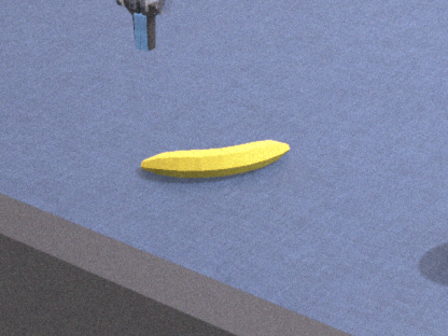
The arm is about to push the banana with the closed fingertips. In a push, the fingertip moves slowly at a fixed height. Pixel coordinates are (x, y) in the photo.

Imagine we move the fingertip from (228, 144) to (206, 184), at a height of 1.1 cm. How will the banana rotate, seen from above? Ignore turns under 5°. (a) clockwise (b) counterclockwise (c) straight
a
